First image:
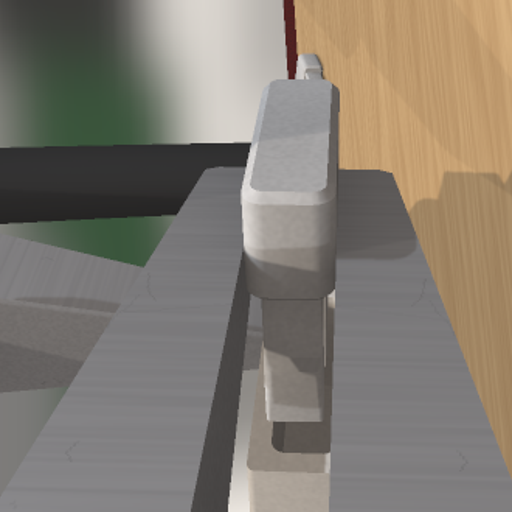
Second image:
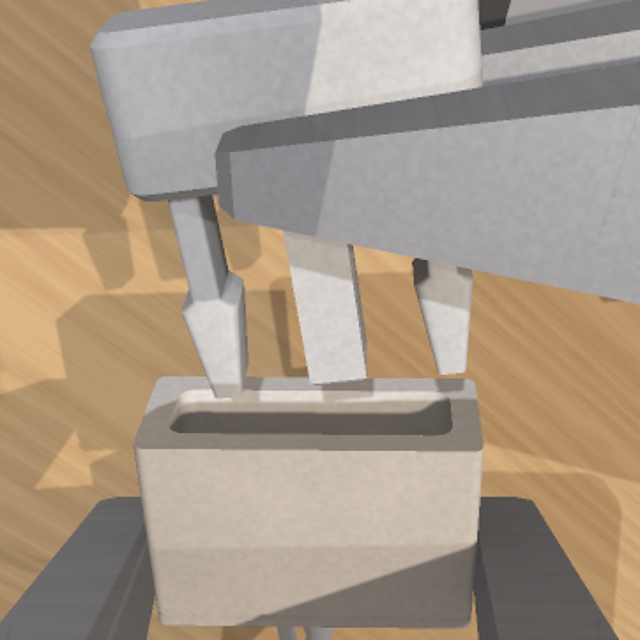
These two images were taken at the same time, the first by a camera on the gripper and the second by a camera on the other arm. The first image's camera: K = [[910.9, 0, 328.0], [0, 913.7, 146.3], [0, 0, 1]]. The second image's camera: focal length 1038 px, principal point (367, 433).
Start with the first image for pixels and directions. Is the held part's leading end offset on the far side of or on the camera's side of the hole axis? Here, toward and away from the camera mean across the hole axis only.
camera's side

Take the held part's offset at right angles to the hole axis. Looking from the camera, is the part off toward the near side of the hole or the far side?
Near side

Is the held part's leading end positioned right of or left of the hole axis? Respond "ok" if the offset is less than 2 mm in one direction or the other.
ok

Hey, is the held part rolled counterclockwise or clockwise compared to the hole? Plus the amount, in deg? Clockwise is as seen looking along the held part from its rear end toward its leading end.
counterclockwise, 1°

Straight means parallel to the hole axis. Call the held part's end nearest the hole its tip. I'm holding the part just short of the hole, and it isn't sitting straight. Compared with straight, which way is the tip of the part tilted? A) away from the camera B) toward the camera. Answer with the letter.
B
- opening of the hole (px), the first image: (309, 367)
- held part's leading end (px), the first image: (300, 355)
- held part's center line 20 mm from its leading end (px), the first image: (297, 231)
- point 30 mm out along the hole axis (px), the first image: (307, 202)
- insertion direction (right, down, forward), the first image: [-0.01, 0.82, 0.57]
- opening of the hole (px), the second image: (312, 411)
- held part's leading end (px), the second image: (340, 367)
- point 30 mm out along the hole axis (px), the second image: (302, 119)
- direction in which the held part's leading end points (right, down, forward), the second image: [0.12, 0.83, 0.54]
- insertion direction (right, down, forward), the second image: [0.00, 0.84, 0.54]
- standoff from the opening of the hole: 5.8 mm
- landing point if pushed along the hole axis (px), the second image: (340, 417)
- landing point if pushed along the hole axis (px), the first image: (300, 384)
